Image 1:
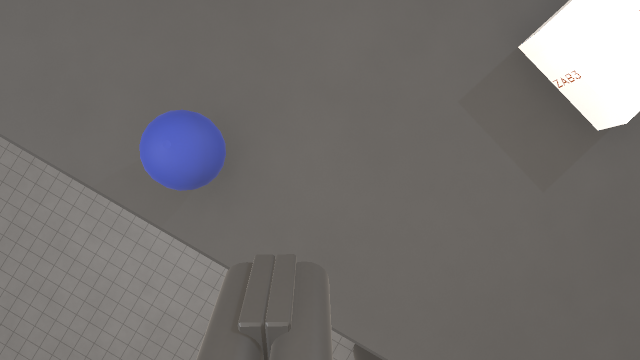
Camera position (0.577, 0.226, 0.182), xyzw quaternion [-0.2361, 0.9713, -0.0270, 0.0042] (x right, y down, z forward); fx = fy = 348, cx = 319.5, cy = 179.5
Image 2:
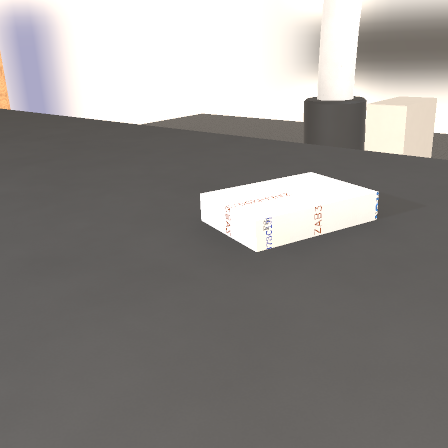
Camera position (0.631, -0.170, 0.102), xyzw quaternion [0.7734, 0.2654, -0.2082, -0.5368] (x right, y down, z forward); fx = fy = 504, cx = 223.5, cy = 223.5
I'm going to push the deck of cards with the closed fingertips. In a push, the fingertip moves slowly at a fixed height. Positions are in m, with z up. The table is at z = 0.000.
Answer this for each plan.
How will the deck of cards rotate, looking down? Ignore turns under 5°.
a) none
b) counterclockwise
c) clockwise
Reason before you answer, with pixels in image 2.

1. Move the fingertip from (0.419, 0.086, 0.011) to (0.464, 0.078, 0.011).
Center of mass: (287, 206)
Path: (226, 184) to (274, 197)
Looking along the push, its line passes 0.001 m left of the center of mass.
That leaves almost no lever to turn it.
Answer: a
